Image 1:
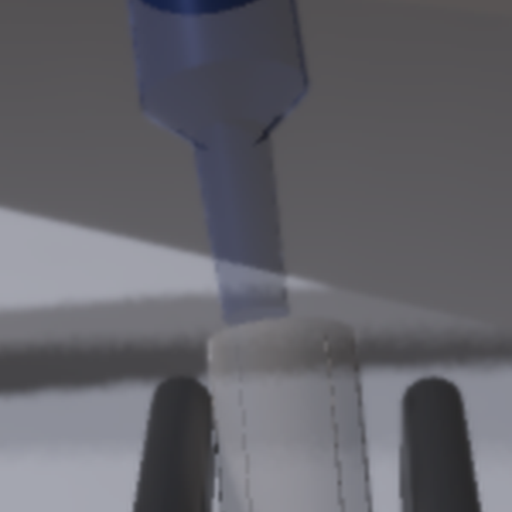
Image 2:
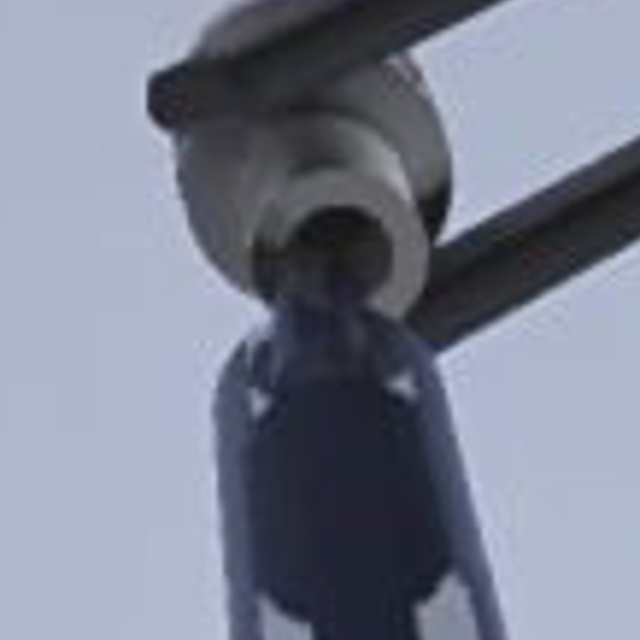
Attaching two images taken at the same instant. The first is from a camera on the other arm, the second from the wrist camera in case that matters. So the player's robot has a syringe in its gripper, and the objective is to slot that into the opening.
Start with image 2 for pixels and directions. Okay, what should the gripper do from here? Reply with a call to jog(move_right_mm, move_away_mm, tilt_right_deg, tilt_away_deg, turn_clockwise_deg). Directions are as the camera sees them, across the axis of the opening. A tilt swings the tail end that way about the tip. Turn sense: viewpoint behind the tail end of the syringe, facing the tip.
jog(2.1, -1.8, 2, -4, 0)
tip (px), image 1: [256, 317]
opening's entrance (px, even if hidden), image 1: [281, 338]
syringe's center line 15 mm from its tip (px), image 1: [227, 115]
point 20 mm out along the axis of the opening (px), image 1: [258, 60]
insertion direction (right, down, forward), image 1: [0.08, 0.95, -0.30]
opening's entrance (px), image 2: [339, 257]
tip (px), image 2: [313, 308]
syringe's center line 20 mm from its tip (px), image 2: [334, 438]
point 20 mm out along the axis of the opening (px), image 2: [367, 356]
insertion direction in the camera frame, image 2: [-0.09, -0.34, 0.94]
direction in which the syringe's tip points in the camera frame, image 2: [-0.08, -0.40, 0.91]
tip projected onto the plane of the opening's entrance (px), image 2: [310, 297]
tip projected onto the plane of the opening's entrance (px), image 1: [259, 349]
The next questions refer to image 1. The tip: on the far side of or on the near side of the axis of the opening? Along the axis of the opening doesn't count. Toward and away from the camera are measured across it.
far side
